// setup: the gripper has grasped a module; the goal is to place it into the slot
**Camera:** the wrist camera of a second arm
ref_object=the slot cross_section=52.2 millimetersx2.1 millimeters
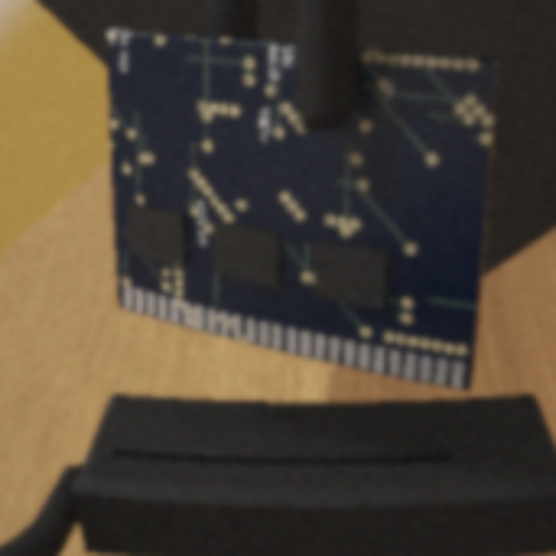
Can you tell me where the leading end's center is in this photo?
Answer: [279, 349]
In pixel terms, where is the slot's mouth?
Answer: [283, 459]
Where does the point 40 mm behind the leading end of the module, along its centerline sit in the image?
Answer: [281, 48]
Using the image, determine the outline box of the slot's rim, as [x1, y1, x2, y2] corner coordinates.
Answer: [115, 446, 454, 460]
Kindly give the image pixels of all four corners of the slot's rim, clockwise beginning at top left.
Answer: [117, 446], [452, 451], [454, 460], [115, 454]
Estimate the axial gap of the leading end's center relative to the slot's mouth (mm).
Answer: 24.5 mm
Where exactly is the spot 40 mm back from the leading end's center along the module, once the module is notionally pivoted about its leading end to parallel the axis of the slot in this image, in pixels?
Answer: [273, 51]
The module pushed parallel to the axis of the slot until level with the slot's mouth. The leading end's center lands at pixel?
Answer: [283, 484]
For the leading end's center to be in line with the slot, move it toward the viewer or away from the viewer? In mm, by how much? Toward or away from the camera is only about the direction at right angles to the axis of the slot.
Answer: away, 5.9 mm
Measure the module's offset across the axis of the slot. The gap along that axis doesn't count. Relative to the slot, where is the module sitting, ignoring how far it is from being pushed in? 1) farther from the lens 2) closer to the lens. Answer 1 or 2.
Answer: 2
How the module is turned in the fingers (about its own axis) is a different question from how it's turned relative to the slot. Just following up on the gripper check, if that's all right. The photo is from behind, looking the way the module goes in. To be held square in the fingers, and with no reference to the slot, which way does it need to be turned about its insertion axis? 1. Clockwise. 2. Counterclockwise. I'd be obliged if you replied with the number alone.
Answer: 1
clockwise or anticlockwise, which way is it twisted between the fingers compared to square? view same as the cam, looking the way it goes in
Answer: anticlockwise
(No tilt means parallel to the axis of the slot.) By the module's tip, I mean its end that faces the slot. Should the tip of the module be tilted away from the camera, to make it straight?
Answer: Yes
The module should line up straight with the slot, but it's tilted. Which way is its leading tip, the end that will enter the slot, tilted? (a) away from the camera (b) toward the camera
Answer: b
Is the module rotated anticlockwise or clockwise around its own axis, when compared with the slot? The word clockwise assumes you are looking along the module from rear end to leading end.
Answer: clockwise
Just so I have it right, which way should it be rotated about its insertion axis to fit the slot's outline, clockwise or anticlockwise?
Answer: Anticlockwise
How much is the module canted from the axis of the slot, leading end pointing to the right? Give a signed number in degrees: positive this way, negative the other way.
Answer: -1
